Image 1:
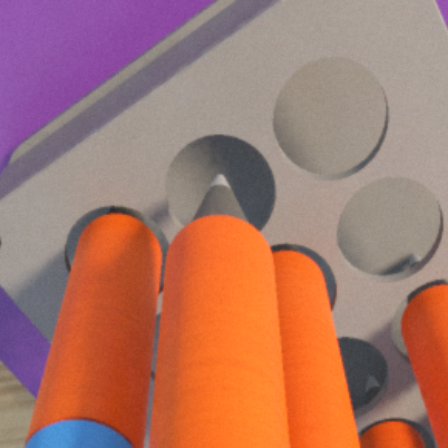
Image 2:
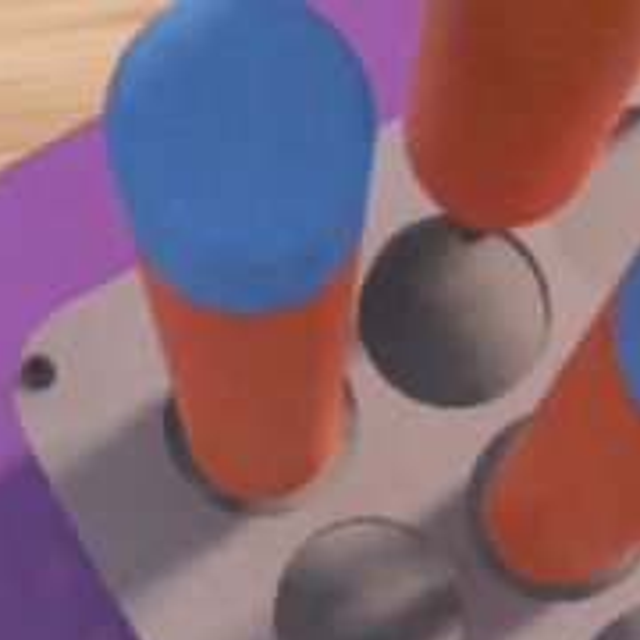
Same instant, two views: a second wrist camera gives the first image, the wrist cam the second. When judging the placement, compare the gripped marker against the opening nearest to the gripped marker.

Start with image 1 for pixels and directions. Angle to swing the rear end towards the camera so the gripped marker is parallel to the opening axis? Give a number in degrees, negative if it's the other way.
3
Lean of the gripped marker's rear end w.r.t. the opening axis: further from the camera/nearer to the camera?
Further
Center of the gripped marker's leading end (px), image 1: (220, 178)
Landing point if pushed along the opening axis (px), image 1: (219, 164)
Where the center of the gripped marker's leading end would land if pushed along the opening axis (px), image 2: (456, 262)
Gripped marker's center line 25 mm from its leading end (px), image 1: (219, 235)
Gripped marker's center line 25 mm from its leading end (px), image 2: (486, 170)
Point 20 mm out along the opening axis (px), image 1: (221, 230)
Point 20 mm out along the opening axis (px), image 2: (472, 258)
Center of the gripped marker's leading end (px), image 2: (463, 240)
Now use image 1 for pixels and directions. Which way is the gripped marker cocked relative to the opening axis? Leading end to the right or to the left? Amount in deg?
1° right
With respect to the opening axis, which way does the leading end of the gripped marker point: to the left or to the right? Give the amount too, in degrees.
1° right
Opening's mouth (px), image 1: (220, 193)
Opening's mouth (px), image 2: (453, 311)
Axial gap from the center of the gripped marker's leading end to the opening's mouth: 8.3 mm
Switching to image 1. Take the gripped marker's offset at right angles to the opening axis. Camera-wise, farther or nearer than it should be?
Nearer
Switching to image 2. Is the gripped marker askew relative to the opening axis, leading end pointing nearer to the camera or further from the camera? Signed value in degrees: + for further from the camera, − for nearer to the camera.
3
